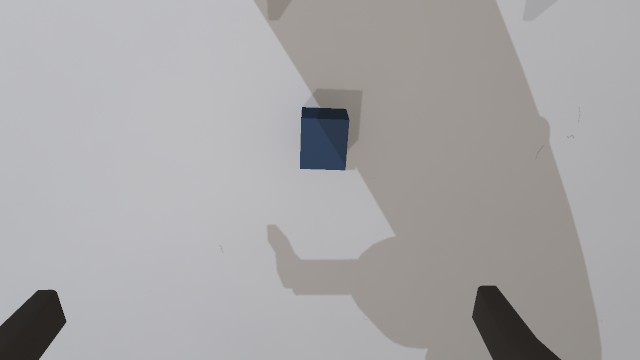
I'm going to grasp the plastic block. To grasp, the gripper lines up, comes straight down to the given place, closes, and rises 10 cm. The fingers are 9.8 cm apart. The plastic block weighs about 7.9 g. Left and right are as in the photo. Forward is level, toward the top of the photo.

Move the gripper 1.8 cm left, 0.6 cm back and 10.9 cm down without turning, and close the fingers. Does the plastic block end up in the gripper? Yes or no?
No
